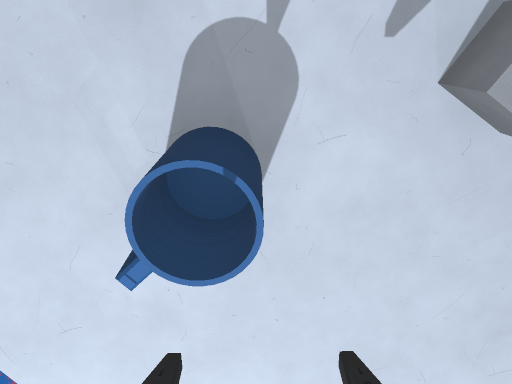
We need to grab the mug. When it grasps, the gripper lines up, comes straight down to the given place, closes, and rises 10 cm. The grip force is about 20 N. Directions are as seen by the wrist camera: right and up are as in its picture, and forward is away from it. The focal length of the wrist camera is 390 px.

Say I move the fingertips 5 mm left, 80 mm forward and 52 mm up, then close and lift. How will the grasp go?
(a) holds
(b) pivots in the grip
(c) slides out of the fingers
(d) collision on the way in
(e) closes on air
a
